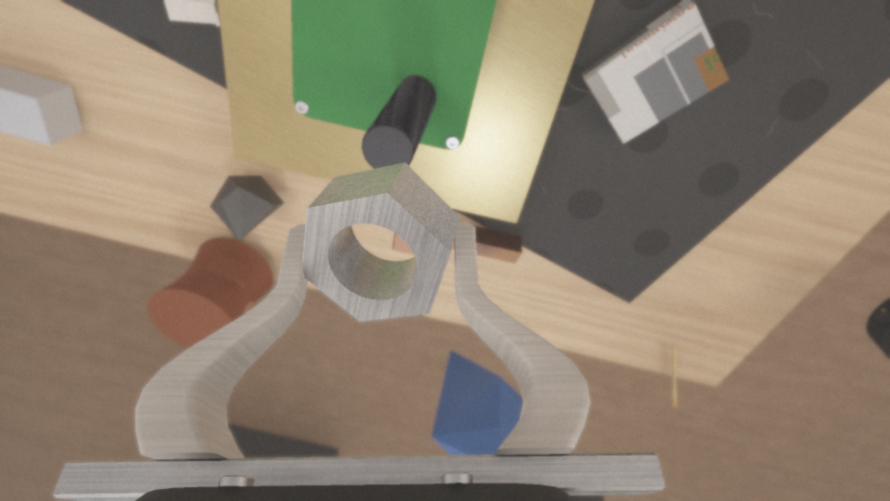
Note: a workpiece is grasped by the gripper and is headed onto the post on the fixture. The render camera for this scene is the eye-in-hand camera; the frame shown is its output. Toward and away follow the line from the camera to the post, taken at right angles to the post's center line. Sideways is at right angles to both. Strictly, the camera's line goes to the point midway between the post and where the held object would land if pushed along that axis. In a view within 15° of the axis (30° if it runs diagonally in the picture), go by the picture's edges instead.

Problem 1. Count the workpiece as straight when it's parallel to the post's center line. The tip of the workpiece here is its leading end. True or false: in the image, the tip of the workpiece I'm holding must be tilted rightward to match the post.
False
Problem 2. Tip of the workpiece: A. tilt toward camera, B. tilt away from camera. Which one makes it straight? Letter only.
A
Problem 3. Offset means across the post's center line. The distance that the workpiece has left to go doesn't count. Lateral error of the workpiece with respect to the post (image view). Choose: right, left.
Right
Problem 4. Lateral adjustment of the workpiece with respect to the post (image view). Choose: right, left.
Left
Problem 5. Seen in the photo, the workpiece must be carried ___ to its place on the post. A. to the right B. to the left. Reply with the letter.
B
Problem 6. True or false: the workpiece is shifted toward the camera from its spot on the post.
True
